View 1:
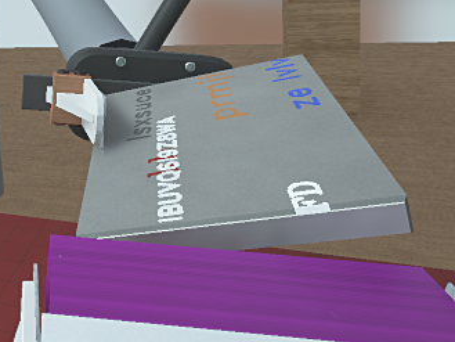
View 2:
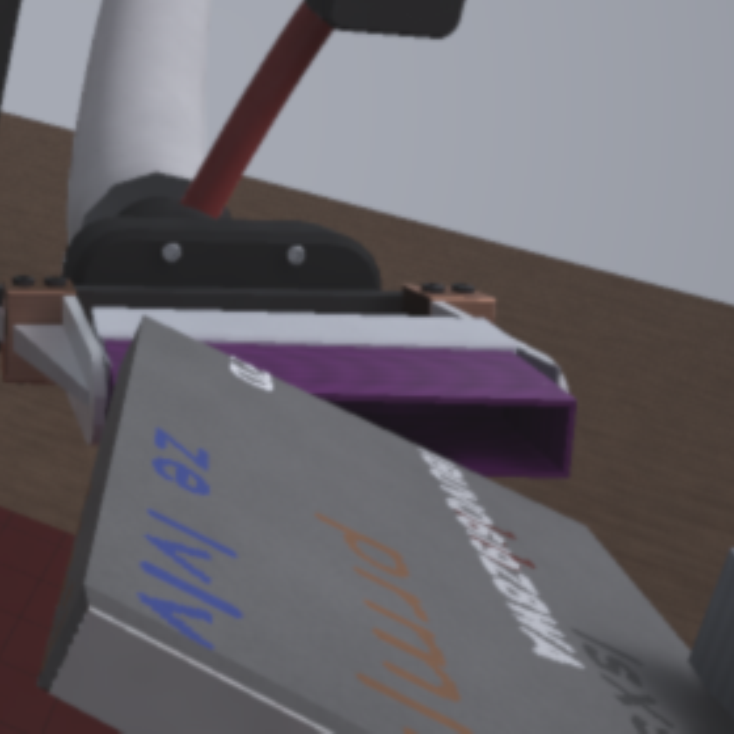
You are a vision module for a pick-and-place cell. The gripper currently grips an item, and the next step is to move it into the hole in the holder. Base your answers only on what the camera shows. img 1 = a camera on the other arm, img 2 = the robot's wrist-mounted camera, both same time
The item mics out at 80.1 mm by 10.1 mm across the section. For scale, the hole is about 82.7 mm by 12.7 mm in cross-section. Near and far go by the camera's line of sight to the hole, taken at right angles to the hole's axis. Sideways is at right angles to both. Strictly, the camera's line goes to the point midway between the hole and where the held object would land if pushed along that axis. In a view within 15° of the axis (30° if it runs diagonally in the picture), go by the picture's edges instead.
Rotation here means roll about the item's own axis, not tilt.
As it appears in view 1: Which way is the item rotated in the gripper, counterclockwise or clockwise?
Counterclockwise
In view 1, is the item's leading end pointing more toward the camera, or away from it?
Toward
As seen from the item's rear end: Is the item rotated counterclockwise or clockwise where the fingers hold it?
Clockwise
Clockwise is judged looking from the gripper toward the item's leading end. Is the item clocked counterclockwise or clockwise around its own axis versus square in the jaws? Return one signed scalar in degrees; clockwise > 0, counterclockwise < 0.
22
